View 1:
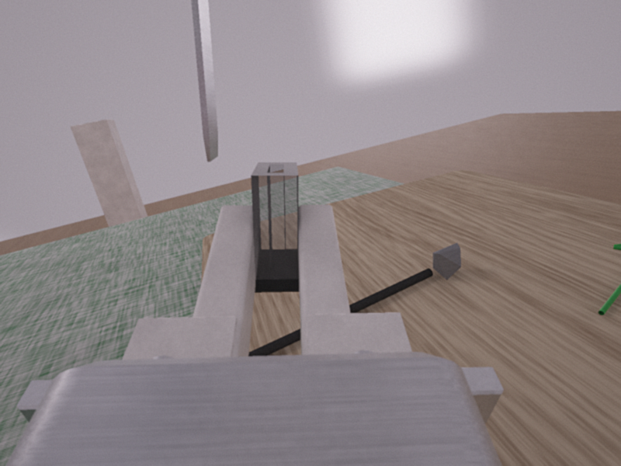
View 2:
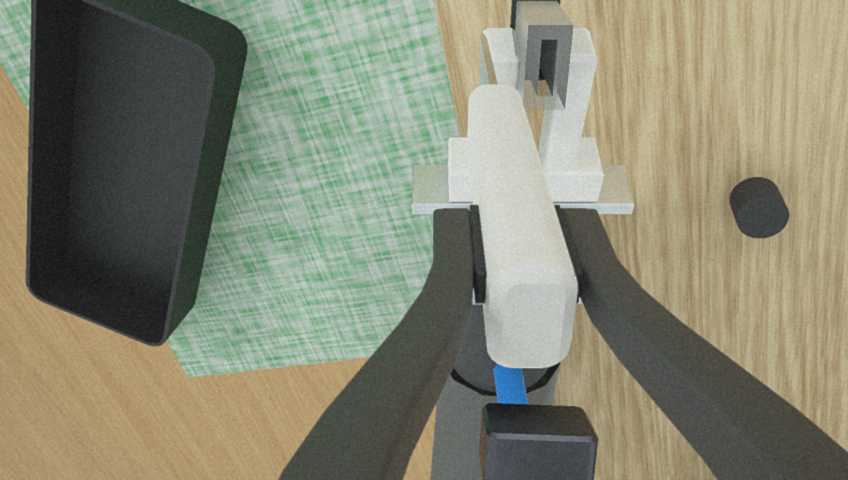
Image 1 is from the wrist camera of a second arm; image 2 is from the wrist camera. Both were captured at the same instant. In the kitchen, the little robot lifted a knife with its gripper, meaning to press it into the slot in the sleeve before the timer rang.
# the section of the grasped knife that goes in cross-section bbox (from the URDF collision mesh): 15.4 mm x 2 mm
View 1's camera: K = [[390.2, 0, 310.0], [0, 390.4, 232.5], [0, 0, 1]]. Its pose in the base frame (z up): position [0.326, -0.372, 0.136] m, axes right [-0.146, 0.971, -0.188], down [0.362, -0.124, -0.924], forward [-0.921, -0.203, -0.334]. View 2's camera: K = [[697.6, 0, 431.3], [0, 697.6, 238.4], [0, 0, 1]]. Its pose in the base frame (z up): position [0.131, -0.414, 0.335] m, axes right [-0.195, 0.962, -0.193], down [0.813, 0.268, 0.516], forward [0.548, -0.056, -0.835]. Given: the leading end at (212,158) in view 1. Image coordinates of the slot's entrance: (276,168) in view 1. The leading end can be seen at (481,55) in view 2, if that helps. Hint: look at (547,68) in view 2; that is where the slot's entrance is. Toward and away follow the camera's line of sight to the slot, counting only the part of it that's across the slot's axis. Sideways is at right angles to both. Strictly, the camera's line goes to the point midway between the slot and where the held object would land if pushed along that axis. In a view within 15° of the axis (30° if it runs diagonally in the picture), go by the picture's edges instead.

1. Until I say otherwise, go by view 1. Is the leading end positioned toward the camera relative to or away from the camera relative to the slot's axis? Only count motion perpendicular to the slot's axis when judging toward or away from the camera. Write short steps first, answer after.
View 1: leading end at (212,158), slot at (276,168)
View 2: leading end at (481,55), slot at (547,68)
Let g be the gap along the axis, d the offset away from view 1's camera, and s the offset to the right in view 1
s ≈ -20.6 mm
In view 1 it looks 3.3 mm out along the axis: 0.99 g + 0.15 d + 0.01 s = 3.3
In view 2 it looks -12.9 mm out along the axis: 0.33 g - 0.87 d + 0.36 s = -12.9
Solving: g = 2.4 mm, d = 7.2 mm
So: Away
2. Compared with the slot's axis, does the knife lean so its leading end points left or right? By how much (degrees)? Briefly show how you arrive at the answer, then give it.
Leading end at (212,158)
30 mm back along its center line: (205,62)
If it were straight, that would be at (205,62)
The difference has a component of 0.7 px left
At about 3.29 px/mm, that's 0.7 / 3.29 = 0.2 mm
Its tail end leans asin(0.2 / 30) = 0° that way
So: 0 degrees
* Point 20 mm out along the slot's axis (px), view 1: (274,104)
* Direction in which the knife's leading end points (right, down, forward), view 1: [0.00, 0.95, 0.31]
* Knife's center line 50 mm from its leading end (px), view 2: (492,112)
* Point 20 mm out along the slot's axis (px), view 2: (556,89)
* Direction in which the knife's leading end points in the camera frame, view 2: [0.01, -0.51, 0.86]
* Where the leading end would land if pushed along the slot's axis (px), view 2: (480,53)
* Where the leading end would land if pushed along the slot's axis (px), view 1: (213,166)
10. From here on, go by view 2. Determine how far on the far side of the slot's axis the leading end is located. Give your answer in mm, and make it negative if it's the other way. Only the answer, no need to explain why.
-12.5
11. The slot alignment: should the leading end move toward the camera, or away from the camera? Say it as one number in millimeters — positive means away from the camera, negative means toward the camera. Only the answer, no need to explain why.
12.5
